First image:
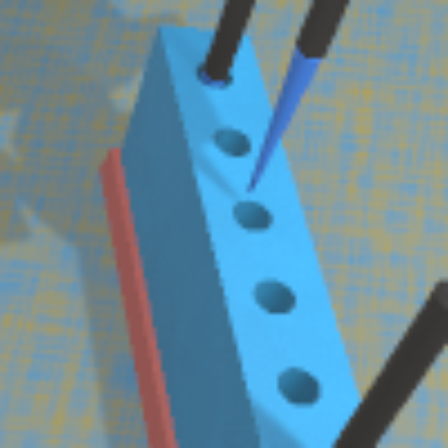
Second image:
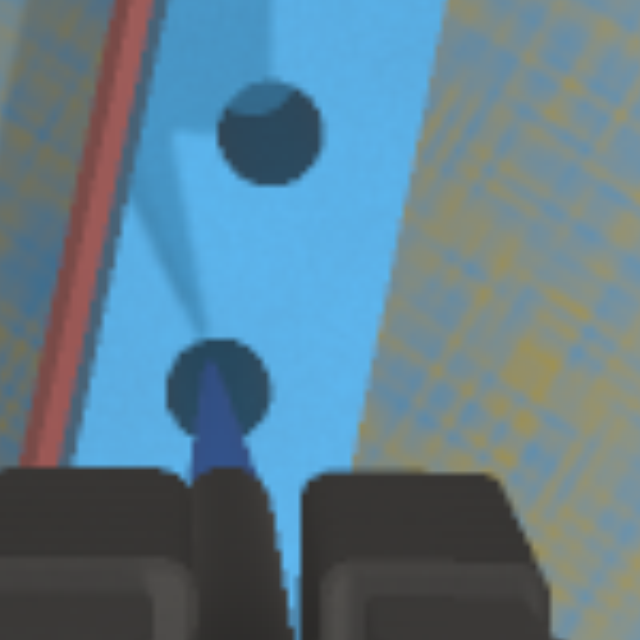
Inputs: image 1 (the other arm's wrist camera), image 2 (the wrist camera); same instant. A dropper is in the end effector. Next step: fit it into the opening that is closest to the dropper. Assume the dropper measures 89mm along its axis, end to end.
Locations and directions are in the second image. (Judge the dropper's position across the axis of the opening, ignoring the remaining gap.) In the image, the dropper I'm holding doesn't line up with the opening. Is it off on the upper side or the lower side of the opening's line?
upper
